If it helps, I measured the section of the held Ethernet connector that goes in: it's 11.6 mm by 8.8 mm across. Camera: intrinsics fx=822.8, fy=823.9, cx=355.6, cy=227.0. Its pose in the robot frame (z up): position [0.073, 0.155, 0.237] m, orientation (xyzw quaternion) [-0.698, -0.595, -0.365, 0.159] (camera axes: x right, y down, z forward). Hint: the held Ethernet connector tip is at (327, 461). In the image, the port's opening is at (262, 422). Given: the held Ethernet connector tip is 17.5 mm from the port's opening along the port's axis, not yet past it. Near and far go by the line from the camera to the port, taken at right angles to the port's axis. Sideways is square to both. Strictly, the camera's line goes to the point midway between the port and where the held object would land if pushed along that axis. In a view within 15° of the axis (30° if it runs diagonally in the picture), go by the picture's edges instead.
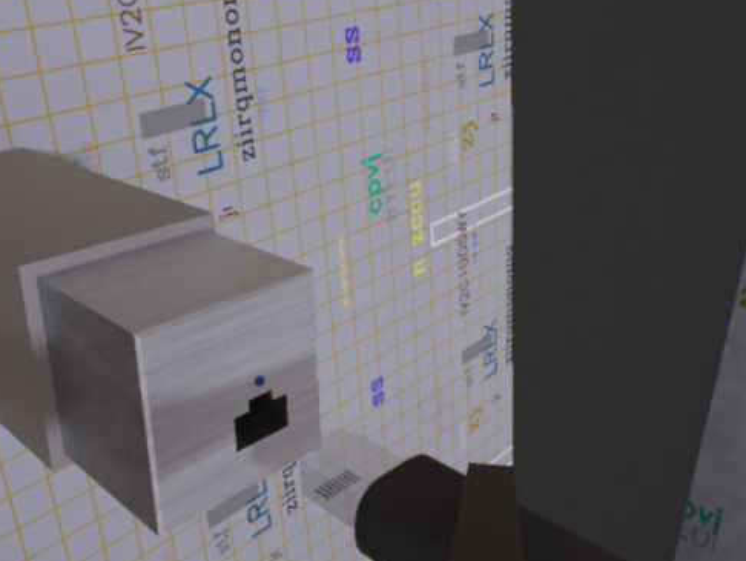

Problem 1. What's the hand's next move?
It's lined up and straight, so push it straight in.

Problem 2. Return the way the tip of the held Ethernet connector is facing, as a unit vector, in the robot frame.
[0.00, 0.00, -1.00]

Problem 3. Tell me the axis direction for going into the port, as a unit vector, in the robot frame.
[0.00, 0.00, -1.00]

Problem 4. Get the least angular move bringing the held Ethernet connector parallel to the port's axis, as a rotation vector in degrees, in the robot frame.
[0, 0, 0]

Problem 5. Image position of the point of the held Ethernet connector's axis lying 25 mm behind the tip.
(444, 532)

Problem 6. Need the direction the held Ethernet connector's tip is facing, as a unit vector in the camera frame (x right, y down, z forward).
[-0.70, -0.21, 0.68]

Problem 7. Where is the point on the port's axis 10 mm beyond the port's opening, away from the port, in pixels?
(298, 444)

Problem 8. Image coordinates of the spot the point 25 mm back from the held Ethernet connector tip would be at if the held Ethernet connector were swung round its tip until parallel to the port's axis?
(444, 532)

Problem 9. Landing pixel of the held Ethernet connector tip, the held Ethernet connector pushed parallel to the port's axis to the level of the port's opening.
(262, 422)
